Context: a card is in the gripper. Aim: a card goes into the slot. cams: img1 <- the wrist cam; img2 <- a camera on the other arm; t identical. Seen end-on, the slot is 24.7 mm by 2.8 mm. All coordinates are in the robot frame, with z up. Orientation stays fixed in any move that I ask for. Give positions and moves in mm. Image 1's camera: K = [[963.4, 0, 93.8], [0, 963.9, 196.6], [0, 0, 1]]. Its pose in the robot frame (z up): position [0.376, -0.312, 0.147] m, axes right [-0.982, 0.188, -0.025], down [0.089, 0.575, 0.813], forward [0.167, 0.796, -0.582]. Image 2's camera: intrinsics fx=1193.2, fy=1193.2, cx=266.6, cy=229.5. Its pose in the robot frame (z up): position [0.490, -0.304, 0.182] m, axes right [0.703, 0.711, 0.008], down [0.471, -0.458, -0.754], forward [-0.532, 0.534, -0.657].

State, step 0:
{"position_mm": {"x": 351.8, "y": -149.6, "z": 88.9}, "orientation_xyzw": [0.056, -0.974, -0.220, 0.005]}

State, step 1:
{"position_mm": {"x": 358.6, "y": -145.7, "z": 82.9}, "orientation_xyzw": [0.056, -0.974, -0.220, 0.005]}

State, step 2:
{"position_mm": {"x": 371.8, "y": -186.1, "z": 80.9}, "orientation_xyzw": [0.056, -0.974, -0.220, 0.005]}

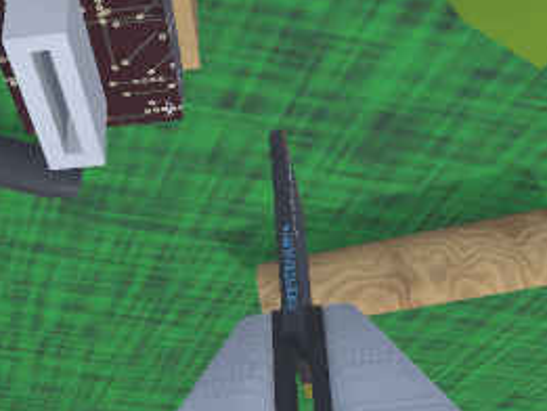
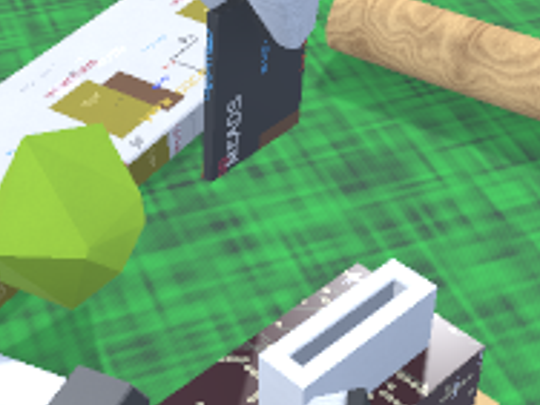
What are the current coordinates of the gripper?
{"x": 371.8, "y": -186.1, "z": 80.9}
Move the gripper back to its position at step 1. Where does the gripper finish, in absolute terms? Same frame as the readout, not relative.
{"x": 358.6, "y": -145.7, "z": 82.9}
